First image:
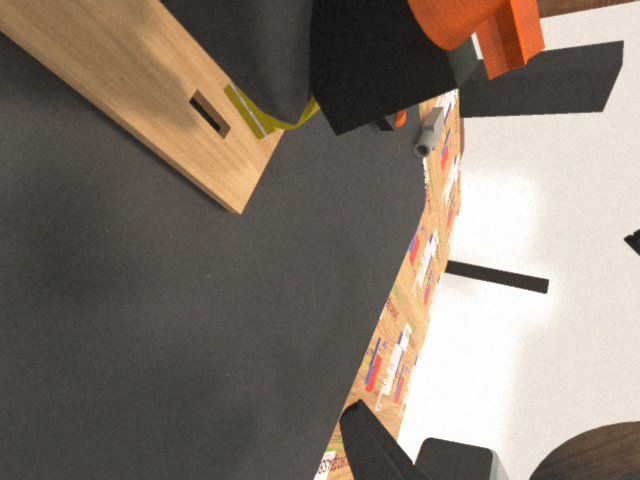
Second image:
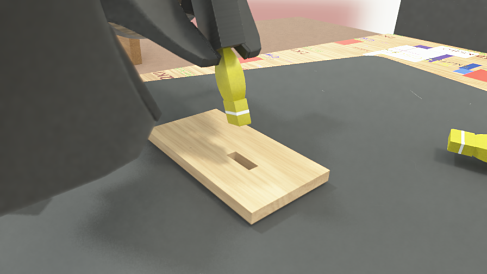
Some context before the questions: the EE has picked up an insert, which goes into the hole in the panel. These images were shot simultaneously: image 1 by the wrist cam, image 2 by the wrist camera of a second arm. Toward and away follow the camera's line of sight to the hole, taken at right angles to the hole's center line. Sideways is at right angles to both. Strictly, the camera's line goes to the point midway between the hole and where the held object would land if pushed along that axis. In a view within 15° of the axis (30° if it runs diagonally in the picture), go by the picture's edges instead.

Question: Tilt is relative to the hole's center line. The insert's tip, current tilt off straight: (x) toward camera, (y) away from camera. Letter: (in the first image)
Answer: y
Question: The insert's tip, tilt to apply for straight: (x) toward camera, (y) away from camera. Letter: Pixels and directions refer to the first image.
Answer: x
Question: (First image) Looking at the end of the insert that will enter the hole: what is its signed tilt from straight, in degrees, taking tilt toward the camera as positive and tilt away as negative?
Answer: -14°
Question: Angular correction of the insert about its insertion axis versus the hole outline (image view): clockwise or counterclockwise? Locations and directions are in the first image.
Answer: counterclockwise
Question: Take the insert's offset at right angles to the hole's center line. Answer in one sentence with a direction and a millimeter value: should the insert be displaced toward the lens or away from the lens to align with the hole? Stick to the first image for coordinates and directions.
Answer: It should be displaced 1.6 mm away from the lens.
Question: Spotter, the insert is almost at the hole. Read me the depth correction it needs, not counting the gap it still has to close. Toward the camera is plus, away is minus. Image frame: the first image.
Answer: -1.6 mm
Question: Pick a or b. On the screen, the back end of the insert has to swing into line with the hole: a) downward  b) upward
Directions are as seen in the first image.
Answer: a
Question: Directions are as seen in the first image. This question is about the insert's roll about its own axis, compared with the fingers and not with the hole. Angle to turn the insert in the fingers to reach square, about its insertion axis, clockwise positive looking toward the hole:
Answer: -19°
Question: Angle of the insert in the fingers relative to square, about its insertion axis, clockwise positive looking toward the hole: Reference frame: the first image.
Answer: +19°
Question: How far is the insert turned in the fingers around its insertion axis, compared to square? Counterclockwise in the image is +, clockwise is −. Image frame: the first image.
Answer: -19°
